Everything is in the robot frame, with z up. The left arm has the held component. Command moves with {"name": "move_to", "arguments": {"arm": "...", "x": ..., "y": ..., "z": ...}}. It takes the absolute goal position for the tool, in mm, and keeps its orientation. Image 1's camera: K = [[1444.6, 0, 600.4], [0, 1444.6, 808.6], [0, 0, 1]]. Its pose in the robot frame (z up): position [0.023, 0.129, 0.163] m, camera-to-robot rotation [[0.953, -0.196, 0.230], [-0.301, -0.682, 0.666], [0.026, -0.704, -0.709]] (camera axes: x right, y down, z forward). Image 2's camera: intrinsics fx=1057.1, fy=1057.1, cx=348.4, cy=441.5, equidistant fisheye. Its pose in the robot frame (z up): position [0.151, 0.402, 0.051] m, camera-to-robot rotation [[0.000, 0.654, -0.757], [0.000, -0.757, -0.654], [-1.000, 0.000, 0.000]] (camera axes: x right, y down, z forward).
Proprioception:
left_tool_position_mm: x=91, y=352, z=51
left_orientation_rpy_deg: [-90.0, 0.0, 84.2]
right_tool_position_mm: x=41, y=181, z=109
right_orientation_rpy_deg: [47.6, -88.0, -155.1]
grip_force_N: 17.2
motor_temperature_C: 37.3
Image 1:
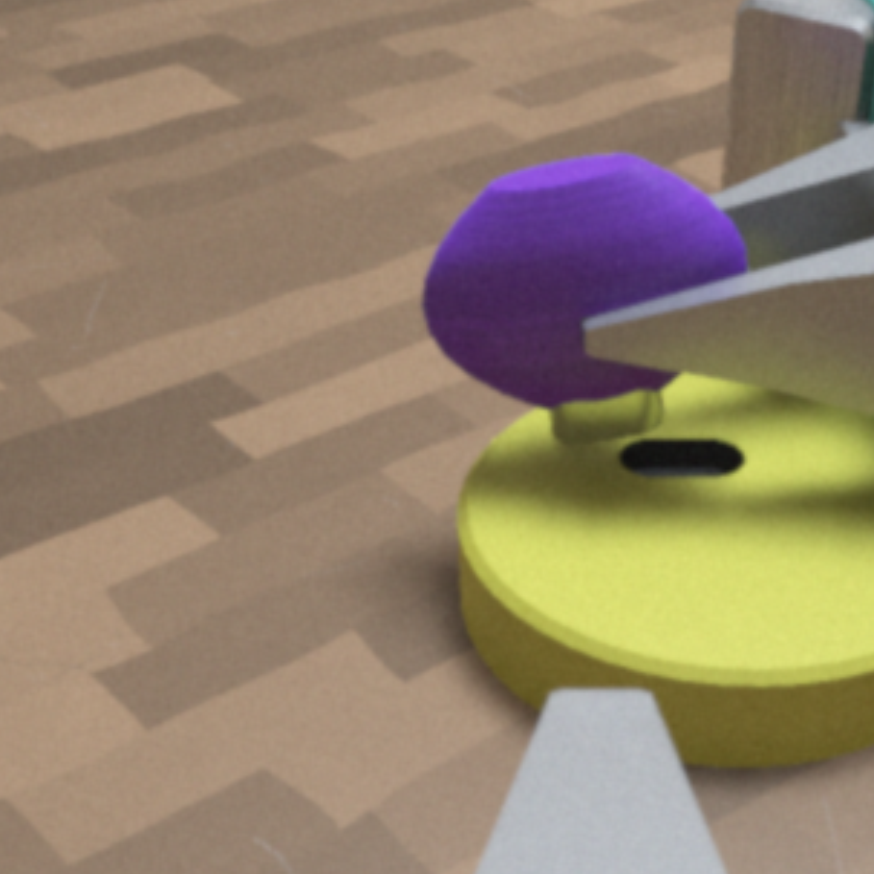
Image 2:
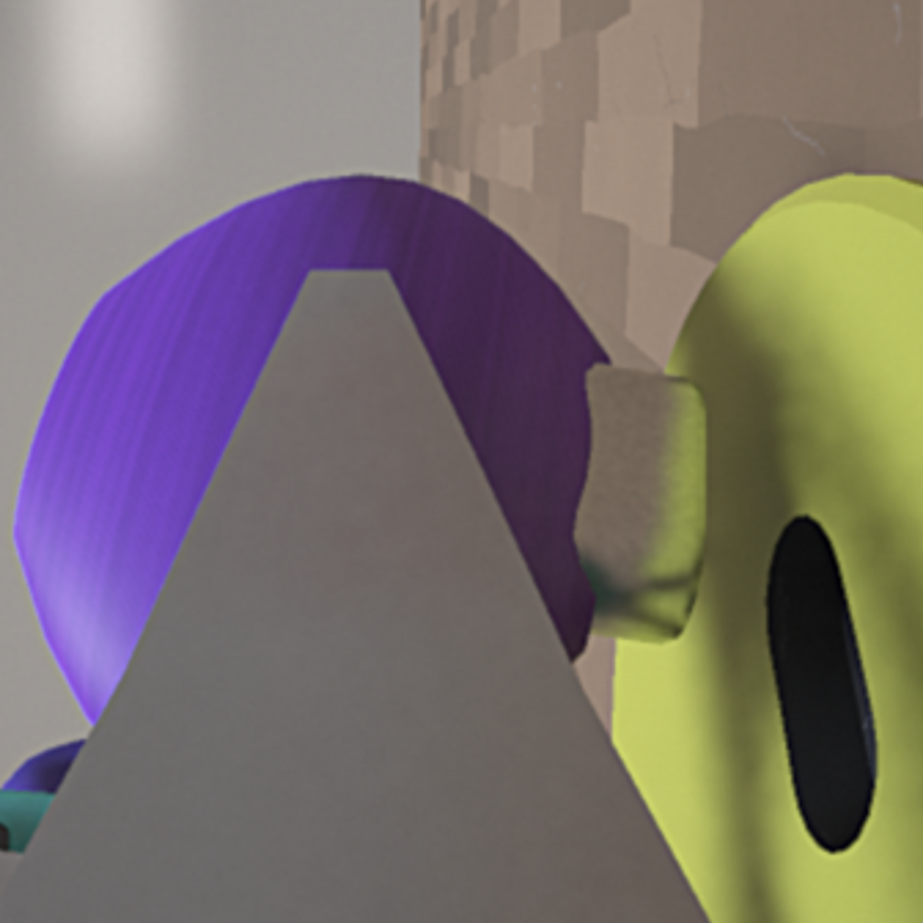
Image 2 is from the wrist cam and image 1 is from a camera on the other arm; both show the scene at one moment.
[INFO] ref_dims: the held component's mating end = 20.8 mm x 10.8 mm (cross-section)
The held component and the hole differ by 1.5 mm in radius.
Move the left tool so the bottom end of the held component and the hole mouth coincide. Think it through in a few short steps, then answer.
Now at x=91, y=352, z=51
Move by x=14, y=-3, z=-7
x: 91 + 14 = 105
y: 352 - 3 = 349
z: 51 - 7 = 44
Answer: {"name": "move_to", "arguments": {"arm": "left", "x": 105, "y": 349, "z": 44}}
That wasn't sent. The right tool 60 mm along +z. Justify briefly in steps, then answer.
Now at x=41, y=181, z=109
Move by x=0, y=0, z=60
x: 41 + 0 = 41
y: 181 + 0 = 181
z: 109 + 60 = 169
Answer: {"name": "move_to", "arguments": {"arm": "right", "x": 41, "y": 181, "z": 169}}
